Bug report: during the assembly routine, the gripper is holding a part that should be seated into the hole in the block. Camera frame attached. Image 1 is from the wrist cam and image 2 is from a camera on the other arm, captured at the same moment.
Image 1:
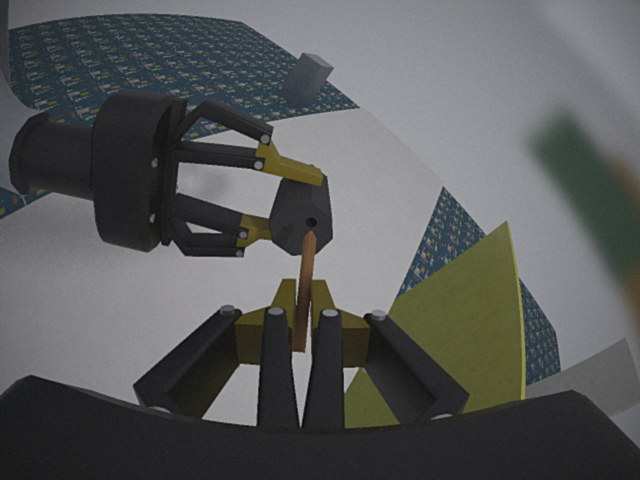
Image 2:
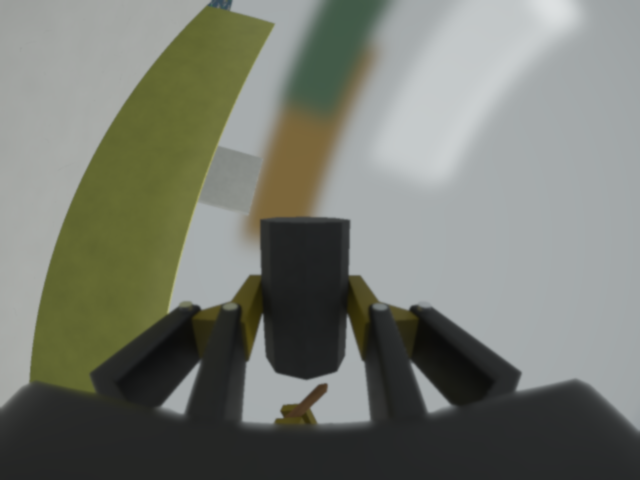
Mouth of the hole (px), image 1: (311, 222)
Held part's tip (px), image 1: (310, 231)
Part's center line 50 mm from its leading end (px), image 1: (299, 341)
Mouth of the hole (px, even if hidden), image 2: (318, 354)
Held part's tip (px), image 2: (326, 384)
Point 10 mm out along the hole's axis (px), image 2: (318, 371)
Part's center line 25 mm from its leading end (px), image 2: (298, 411)
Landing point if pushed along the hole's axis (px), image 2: (327, 355)
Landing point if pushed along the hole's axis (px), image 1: (311, 215)

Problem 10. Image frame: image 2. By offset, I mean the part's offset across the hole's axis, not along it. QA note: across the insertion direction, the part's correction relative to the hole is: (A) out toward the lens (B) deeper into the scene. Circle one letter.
B

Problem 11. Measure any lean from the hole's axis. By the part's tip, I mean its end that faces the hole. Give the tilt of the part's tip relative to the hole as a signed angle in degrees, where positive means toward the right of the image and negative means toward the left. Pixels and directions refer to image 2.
+35°

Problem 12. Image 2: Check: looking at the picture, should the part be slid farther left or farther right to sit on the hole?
Farther left

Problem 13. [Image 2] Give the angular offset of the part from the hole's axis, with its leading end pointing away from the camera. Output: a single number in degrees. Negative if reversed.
-3

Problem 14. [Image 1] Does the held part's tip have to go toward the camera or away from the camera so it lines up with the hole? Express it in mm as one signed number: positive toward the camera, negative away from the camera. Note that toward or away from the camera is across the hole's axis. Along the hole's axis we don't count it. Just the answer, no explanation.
-4.4

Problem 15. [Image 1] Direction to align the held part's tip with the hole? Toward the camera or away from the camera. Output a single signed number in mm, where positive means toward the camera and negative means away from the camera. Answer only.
-4.4
